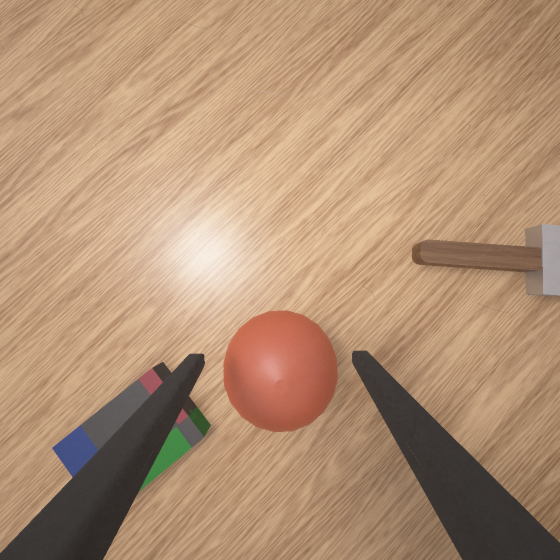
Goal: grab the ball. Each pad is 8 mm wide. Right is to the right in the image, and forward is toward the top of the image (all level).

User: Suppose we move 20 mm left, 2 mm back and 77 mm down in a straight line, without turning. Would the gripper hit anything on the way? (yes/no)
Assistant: yes
